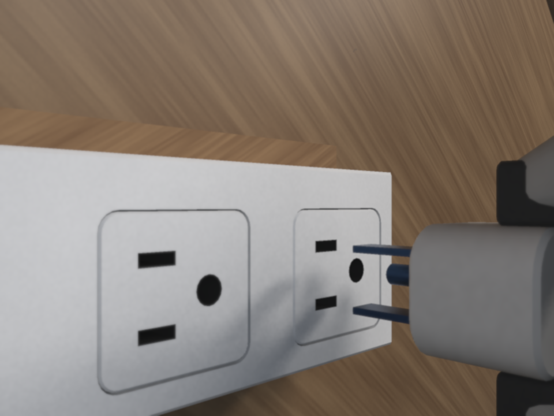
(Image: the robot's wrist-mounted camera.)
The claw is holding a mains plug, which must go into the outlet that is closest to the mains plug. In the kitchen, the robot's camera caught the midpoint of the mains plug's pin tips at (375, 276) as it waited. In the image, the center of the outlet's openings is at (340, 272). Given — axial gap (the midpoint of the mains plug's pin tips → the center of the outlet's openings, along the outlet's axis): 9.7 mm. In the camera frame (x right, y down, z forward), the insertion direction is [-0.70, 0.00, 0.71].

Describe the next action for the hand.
It's lined up and straight, so push it straight in.
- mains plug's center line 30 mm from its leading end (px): (513, 291)
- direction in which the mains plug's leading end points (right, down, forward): [-0.70, 0.00, 0.72]
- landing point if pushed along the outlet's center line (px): (340, 272)
